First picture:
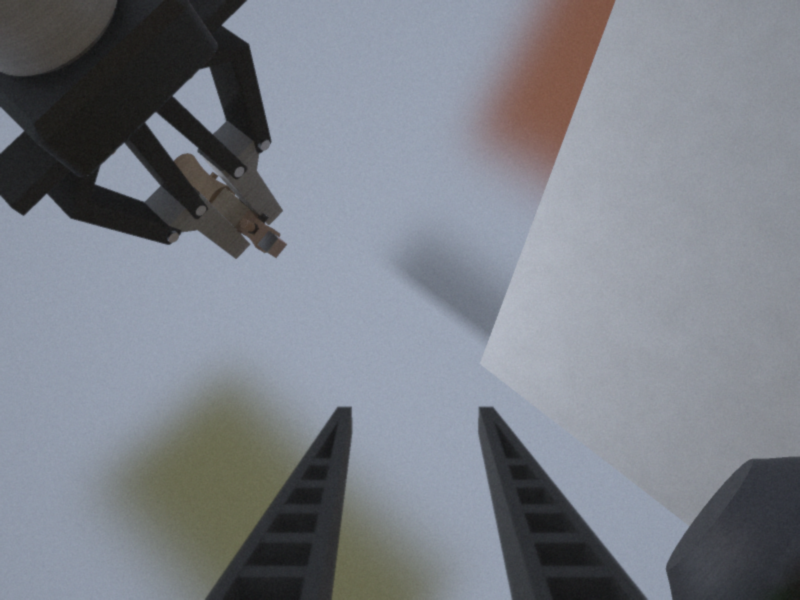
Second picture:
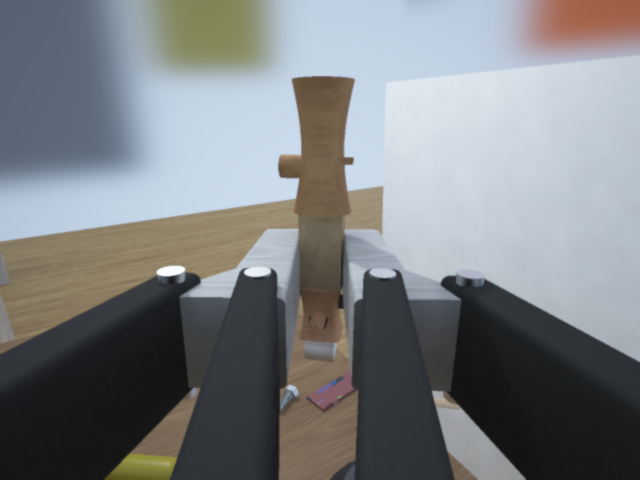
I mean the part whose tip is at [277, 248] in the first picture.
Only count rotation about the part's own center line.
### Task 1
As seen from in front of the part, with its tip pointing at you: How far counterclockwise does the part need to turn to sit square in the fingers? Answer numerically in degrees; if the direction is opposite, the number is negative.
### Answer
-8.7

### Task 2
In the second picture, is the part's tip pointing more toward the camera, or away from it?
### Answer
Away

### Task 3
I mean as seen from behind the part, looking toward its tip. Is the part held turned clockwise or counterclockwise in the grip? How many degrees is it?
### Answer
Clockwise, 8.7°
